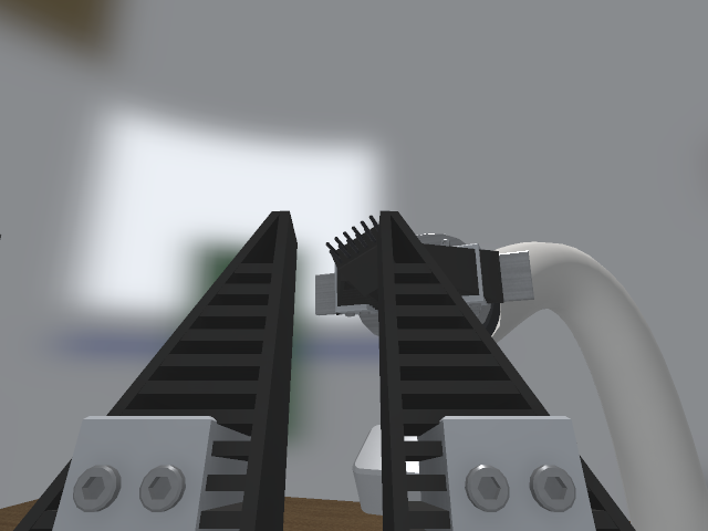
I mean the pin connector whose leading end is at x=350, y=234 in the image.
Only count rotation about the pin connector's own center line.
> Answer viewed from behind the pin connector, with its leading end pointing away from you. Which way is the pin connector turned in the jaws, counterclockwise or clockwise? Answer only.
Clockwise

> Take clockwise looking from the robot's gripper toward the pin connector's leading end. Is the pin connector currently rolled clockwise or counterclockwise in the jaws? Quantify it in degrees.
Clockwise, 28°
